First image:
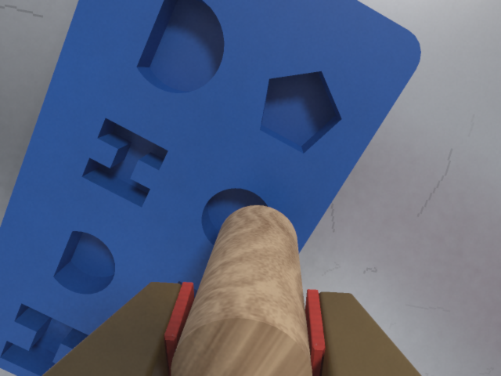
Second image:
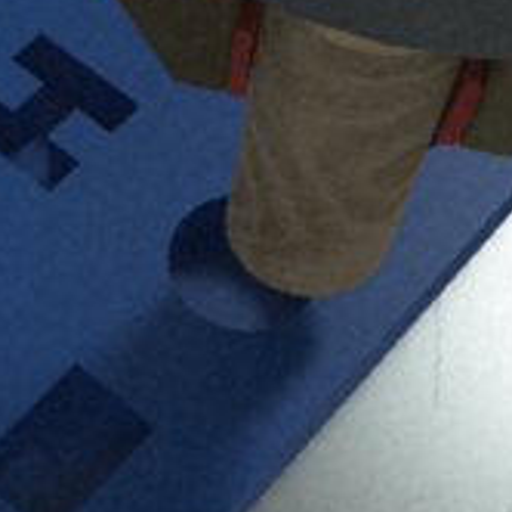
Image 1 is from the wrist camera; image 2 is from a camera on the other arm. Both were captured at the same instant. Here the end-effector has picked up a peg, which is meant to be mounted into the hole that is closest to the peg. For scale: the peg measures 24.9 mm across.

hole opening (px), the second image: (244, 260)
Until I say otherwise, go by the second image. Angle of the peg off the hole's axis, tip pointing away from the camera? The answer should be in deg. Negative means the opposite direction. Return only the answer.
0
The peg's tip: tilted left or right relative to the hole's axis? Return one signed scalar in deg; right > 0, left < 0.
0
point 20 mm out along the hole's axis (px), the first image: (230, 246)
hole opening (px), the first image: (236, 222)
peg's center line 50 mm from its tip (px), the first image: (244, 353)
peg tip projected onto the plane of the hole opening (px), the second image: (293, 273)
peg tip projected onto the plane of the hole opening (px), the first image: (259, 224)
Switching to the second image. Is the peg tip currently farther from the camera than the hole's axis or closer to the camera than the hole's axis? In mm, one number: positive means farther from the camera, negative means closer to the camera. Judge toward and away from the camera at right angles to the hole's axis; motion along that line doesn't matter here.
-0.2
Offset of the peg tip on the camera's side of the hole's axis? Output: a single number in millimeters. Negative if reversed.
0.2
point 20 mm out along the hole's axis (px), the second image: (259, 193)
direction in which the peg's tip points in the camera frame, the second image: [-0.02, 0.42, 0.91]
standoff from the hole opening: 15.5 mm
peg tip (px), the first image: (257, 242)
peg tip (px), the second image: (307, 223)
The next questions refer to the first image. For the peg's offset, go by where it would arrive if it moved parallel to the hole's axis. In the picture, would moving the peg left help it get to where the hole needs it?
Yes
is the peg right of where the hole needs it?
yes
